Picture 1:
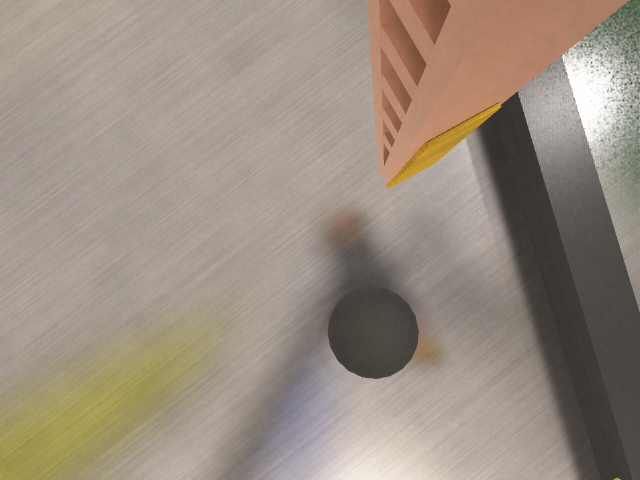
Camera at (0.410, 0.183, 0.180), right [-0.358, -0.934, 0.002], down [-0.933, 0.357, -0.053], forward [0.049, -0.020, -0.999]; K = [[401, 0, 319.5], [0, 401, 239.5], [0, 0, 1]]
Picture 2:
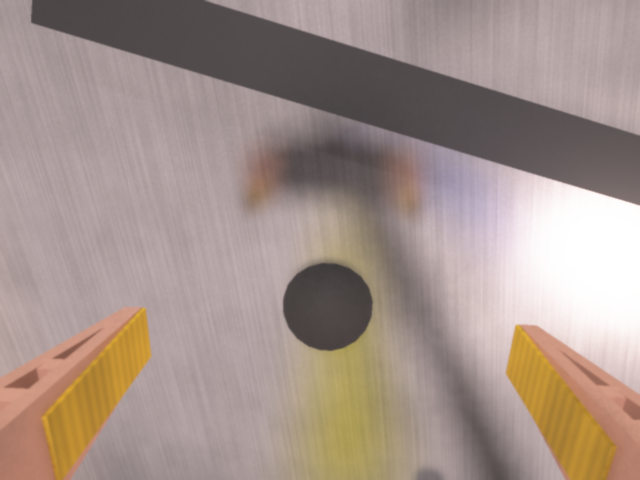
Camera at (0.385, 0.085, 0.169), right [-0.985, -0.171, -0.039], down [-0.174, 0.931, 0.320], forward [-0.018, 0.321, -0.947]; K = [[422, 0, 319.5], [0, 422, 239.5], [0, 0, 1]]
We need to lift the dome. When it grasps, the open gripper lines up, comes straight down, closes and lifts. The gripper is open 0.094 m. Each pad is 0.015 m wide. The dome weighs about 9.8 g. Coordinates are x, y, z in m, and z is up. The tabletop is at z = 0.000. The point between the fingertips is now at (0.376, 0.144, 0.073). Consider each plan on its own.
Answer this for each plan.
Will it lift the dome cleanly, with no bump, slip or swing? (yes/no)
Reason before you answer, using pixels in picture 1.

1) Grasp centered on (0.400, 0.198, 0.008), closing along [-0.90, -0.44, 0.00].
Open fingertips: (214, 222) and (376, 373)
Their height above the table: 0.008 m
Way in: a finger hits the dome at (391, 366).
Answer: no

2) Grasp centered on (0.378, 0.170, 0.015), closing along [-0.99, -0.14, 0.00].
Open fingertips: (320, 225) and (434, 430)
Their height above the table: 0.015 m
Way in: clear.
The fingers overlap it by 0.004 m from their tips.
They meet a corner or a slope.
That's too steep for friction to hold.
Answer: no
